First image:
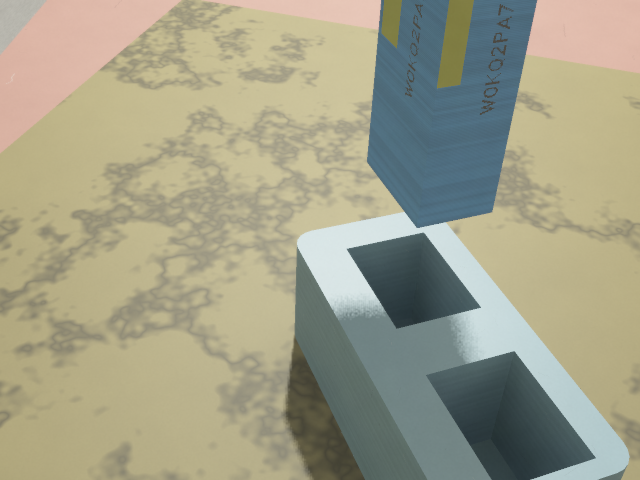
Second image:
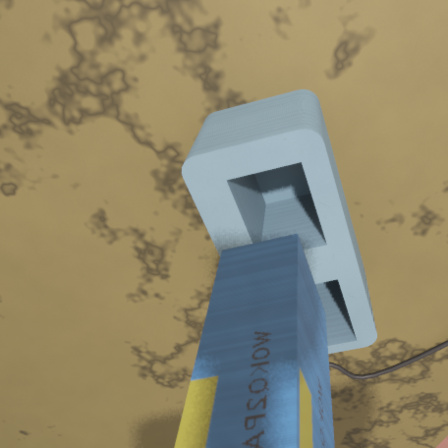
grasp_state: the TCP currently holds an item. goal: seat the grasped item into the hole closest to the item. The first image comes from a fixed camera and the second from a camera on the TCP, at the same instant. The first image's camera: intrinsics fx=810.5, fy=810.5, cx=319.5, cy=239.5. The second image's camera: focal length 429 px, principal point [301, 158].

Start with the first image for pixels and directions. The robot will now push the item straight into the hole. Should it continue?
Yes. It's lined up and straight, so slide it straight in.

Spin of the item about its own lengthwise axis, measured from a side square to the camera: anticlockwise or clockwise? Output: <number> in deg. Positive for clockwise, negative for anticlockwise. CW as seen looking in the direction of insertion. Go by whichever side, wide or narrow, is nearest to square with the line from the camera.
-31
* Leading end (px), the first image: [426, 188]
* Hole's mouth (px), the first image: [411, 277]
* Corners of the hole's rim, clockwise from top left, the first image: [346, 248], [423, 232], [481, 307], [396, 328]
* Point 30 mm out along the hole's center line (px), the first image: [421, 204]
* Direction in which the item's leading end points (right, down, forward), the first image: [-0.04, 0.78, 0.62]
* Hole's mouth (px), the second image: [278, 213]
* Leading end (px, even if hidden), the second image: [276, 281]
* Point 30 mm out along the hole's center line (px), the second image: [275, 265]
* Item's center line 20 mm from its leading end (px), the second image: [272, 332]
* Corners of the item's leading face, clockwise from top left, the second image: [225, 249], [296, 234], [322, 311], [258, 323]
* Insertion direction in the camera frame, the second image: [0.00, -0.47, 0.88]
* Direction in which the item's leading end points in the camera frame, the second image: [0.00, -0.47, 0.88]
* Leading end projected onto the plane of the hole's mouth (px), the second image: [280, 216]
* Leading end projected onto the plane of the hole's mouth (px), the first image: [413, 279]
